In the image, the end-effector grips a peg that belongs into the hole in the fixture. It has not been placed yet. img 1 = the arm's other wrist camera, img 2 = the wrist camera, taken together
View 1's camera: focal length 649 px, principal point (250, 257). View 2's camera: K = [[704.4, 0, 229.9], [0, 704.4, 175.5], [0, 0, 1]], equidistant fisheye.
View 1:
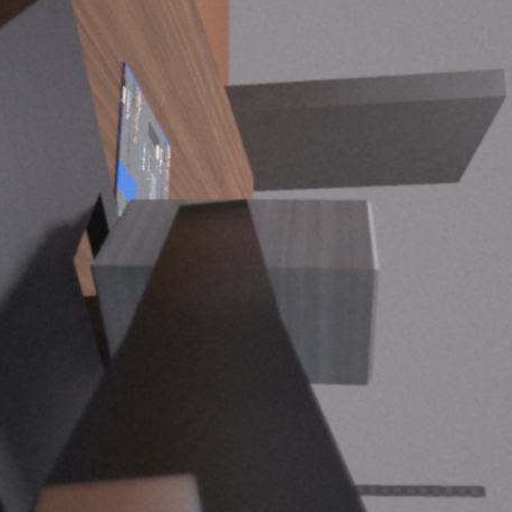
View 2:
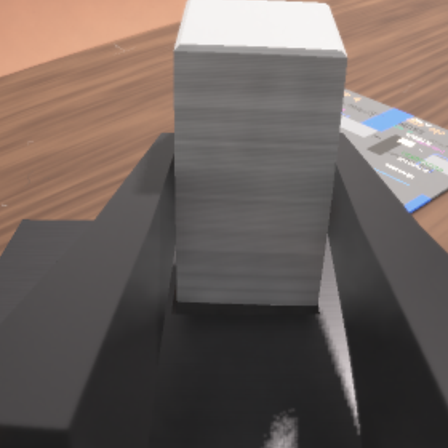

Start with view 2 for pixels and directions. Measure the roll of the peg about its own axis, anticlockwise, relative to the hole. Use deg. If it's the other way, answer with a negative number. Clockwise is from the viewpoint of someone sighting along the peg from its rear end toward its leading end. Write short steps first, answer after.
Across its leading end, its midline runs from (186, 262) to (307, 266)
Matched to the hole, that would run from (186, 262) to (307, 265)
So it's rolled about 0°
Answer: 0
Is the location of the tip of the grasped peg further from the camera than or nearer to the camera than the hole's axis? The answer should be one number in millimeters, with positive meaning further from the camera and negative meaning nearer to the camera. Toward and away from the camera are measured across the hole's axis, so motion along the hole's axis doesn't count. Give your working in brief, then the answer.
View 2: leading end at (247, 264), hole at (245, 276)
View 1: leading end at (119, 285), hole at (103, 281)
Let g be the gap along the axis, d the offset away from view 2's camera, and s the offset to the right in view 2
s ≈ 0.6 mm
In view 2 it looks 3.3 mm out along the axis: 0.85 g + 0.52 d = 3.3
In view 1 it looks 1.3 mm across the axis (down is positive): -0.53 d + 0.85 s = 1.3
Solving: g = 4.8 mm, d = -1.5 mm
Answer: -1.5
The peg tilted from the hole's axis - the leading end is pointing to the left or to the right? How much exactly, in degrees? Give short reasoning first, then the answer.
Leading end at (247, 264)
50 mm back along its center line: (256, 99)
If it were straight, that would be at (247, 89)
The difference has a component of 8.0 px to the right
At about 4.1 px/mm, that's 8.0 / 4.1 = 2.0 mm
Its rear end leans asin(2.0 / 50) = 2° that way, so its leading end points to the left
Answer: 2° left
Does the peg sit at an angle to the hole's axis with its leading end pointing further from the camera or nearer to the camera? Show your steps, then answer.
Leading end at (247, 264)
50 mm back along its center line: (256, 99)
If it were straight, that would be at (247, 89)
The difference has a component of 7.8 px nearer to the camera
At about 1.17 px/mm, that's 7.8 / 1.17 = 6.7 mm
Its rear end leans asin(6.7 / 50) = 8° that way, so its leading end points further from the camera
Answer: Further
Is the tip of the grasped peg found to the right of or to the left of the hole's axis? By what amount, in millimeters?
0.6 mm right
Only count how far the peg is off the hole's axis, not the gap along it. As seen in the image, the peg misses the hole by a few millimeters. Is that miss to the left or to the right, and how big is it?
To the right, 0.6 mm
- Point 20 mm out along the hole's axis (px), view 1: (173, 275)
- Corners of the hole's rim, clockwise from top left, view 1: (100, 190), (125, 298), (106, 379), (73, 259)
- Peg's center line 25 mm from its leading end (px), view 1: (207, 286)
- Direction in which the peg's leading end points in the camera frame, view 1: [-0.99, -0.01, 0.11]
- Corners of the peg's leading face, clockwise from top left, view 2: (190, 227), (304, 231), (312, 306), (182, 302)
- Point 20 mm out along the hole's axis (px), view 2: (245, 212)
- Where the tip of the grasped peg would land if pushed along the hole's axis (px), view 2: (247, 278)
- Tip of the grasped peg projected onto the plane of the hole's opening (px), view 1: (102, 286)
